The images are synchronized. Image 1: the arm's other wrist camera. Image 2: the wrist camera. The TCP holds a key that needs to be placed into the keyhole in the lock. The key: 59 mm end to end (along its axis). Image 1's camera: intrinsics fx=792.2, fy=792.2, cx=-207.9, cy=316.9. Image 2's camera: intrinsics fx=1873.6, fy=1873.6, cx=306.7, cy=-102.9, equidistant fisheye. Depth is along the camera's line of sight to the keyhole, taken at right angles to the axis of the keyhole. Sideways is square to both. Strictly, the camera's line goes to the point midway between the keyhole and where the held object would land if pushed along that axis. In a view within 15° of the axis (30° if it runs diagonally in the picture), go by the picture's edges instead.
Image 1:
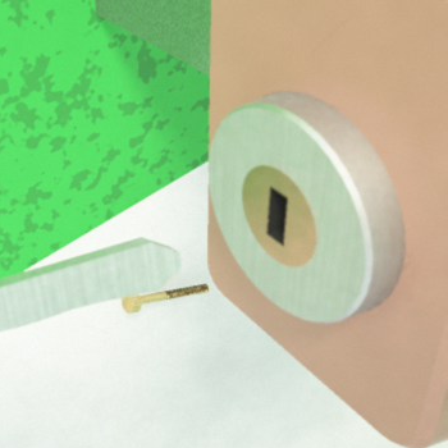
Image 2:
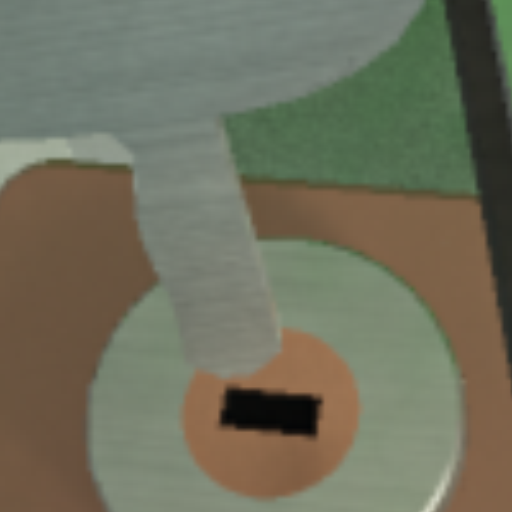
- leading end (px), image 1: (175, 256)
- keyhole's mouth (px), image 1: (277, 216)
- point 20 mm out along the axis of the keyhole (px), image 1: (108, 281)
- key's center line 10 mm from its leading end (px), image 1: (87, 282)
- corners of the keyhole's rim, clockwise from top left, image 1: (270, 185), (288, 197), (284, 246), (266, 233)
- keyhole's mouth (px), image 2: (270, 412)
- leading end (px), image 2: (237, 359)
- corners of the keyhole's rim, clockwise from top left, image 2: (225, 386), (322, 396), (316, 438), (218, 427)
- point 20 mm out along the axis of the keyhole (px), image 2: (210, 313)
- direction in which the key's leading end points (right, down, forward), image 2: [0.11, 0.60, 0.79]
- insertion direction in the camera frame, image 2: [0.15, 0.53, 0.83]
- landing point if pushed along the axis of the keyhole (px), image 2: (270, 415)
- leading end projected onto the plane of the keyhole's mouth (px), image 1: (278, 216)
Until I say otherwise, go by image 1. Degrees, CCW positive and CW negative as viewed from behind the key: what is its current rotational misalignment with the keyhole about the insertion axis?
16°
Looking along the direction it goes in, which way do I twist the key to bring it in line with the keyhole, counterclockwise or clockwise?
Twist it 16° clockwise.
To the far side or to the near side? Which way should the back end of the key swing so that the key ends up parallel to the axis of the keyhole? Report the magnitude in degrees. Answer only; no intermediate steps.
2° to the near side
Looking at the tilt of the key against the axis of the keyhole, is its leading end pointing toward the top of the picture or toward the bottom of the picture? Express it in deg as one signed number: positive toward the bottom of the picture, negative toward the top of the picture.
5
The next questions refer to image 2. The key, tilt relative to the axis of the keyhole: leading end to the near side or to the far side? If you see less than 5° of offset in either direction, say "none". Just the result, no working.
none
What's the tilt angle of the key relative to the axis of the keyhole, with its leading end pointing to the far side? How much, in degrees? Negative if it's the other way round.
-3
